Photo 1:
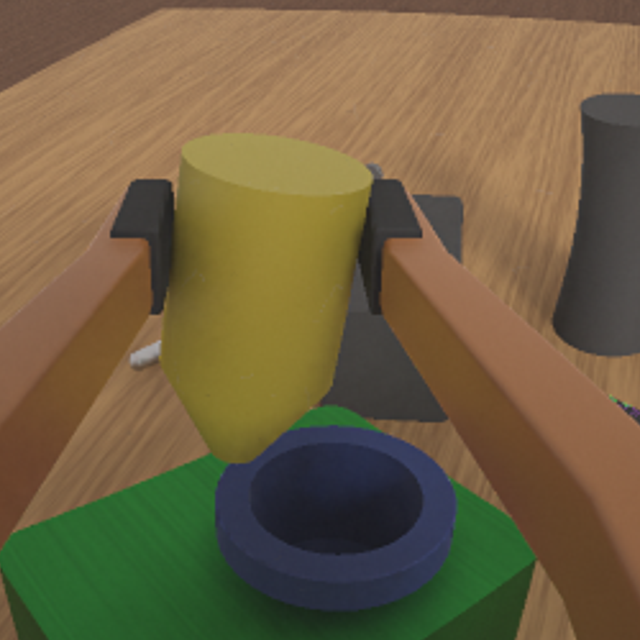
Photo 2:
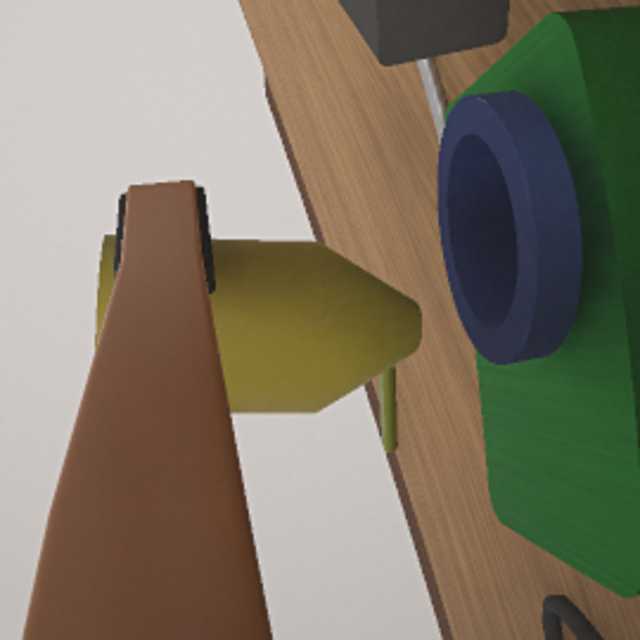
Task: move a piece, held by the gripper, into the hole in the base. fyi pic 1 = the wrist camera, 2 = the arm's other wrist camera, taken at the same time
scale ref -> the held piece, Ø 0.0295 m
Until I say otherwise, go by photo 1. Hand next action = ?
Tilt the piece's back end 8.0° left and 2.3° closer to the camera, pivoting on its tip. Move the piece 19 mm right. Then push it straight in.
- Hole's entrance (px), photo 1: (336,494)
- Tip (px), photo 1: (233,448)
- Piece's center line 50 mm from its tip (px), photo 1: (274,183)
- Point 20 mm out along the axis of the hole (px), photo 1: (341,406)
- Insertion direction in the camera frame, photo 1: [0.00, 0.92, 0.38]
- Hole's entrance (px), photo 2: (478,231)
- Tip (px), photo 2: (414,326)
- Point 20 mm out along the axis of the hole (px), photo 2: (361,248)
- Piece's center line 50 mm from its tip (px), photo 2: (122,322)
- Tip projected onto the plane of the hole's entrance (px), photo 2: (467,317)
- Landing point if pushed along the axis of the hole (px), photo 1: (234,490)

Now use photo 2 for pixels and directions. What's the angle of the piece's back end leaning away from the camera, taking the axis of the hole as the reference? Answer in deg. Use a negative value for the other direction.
-3.1
